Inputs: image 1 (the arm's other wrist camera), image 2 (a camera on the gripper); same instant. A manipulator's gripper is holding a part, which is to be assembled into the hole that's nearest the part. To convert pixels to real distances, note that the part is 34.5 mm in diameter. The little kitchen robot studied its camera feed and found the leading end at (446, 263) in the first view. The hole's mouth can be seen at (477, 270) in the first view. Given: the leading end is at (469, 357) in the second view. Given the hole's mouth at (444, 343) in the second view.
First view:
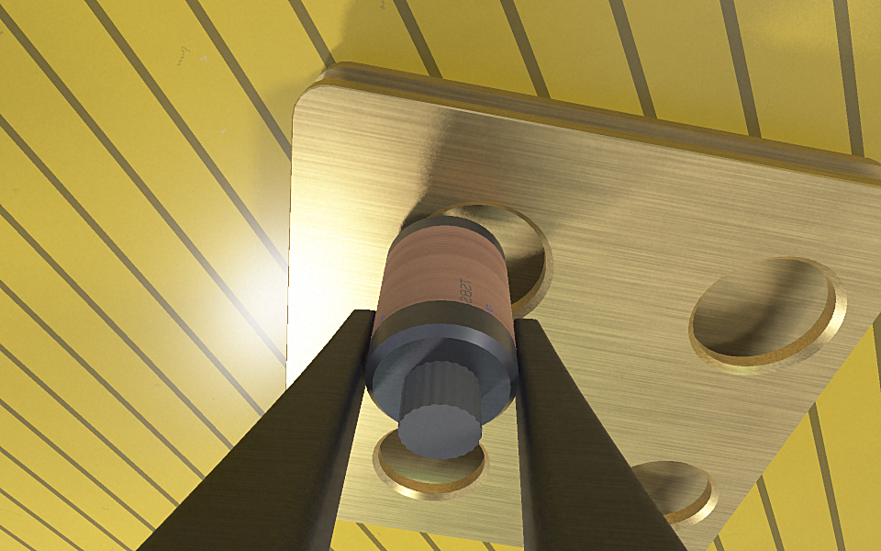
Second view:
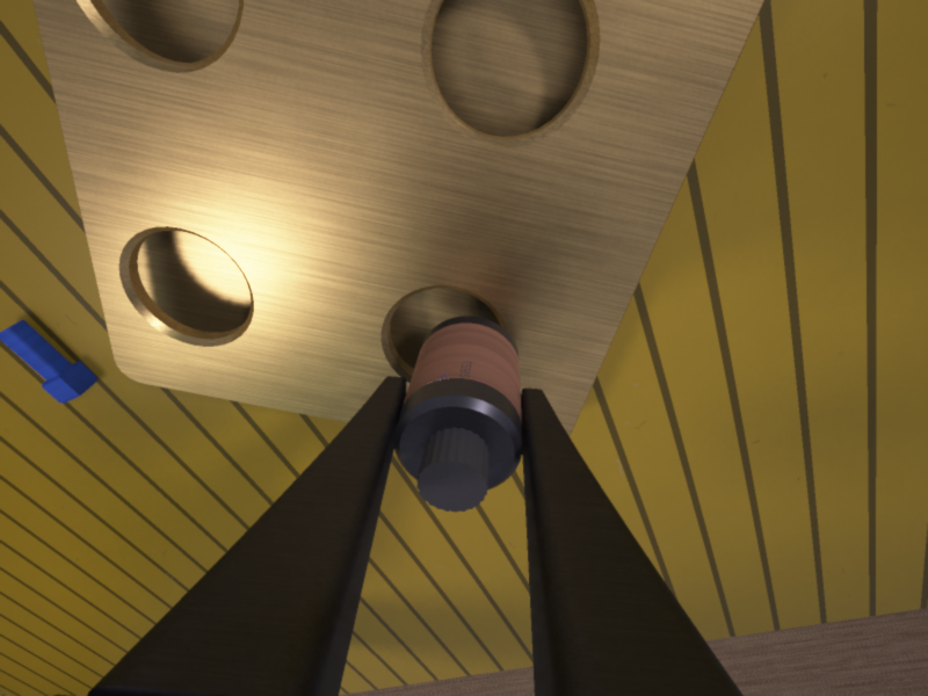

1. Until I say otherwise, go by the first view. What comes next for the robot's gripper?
Tilt the part's tail end 3 degrees toward the camera, pivoting on its leading end. Shift the part 9 mm right and 3 mm away from the camera. Then slide it straight in.

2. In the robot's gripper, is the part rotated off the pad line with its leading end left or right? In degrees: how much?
Left, 2 degrees
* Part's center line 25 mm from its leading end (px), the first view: (444, 319)
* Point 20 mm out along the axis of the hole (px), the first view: (476, 310)
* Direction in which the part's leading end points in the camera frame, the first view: [0.02, -0.57, 0.82]
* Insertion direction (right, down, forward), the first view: [0.06, -0.53, 0.84]
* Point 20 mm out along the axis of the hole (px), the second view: (439, 377)
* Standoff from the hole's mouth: 2 mm
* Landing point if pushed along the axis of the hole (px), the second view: (470, 353)
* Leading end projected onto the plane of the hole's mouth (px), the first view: (446, 259)
